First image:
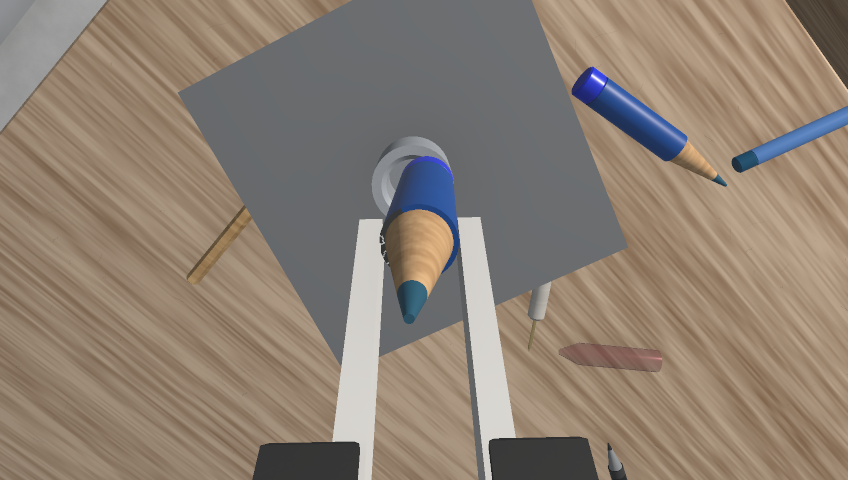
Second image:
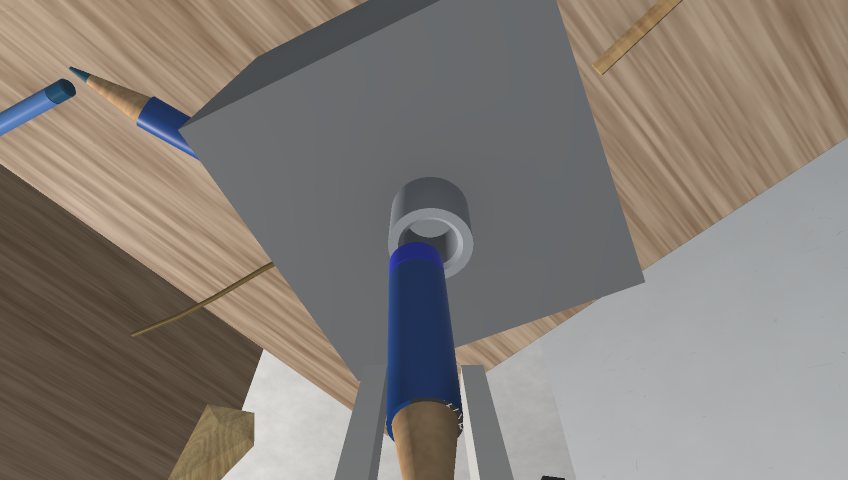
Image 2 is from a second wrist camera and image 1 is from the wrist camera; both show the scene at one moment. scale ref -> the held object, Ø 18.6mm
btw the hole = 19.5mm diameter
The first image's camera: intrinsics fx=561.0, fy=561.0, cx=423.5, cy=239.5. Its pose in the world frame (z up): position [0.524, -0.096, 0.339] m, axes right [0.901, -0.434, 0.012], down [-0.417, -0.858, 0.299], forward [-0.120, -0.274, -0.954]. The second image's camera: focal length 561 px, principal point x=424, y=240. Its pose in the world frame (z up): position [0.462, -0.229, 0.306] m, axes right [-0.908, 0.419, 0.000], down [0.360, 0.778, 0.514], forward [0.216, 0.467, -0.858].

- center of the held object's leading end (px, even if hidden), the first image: x=426, y=182
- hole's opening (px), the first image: x=412, y=186
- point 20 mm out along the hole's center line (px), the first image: x=412, y=199
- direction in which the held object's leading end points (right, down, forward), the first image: [0.03, -0.30, 0.95]
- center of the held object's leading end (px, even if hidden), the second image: x=416, y=263
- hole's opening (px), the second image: x=430, y=245
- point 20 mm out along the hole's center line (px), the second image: x=431, y=278
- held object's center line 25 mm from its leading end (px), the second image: x=418, y=308
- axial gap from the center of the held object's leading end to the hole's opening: 6.8 mm
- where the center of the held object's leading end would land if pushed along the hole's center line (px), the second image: x=416, y=252
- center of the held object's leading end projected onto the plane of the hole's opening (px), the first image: x=426, y=178
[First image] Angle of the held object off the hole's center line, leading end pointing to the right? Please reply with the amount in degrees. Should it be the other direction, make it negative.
2.5
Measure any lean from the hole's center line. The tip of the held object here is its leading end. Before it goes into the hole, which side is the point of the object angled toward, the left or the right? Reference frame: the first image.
It's angled toward the right.
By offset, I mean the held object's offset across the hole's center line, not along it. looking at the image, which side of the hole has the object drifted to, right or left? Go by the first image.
right
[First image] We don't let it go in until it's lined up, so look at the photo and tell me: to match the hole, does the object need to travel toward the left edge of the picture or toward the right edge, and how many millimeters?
Toward the left edge, 5.0 mm
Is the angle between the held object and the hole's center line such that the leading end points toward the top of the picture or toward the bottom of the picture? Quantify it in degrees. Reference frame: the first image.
up, 0.1°
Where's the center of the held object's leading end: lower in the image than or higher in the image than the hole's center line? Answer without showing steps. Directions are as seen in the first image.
higher
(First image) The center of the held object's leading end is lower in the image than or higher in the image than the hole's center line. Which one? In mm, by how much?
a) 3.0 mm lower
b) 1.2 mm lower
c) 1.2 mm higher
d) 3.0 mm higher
d
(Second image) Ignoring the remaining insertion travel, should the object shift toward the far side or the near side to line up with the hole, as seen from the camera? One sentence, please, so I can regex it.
It should shift toward the near side.
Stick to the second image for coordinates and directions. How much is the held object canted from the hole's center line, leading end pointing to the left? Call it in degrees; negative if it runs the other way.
2.5
